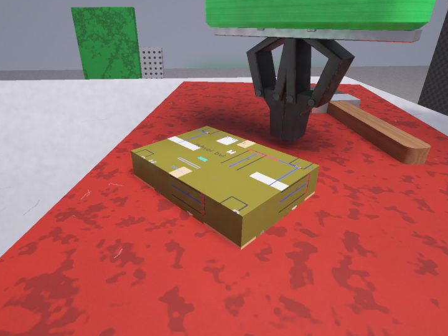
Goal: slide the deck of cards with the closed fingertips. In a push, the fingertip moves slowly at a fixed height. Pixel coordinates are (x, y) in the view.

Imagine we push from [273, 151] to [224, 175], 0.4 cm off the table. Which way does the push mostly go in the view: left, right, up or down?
left

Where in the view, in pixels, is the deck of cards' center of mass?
[219, 171]

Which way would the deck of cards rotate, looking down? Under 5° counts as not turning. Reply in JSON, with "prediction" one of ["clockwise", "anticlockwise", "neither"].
{"prediction": "neither"}
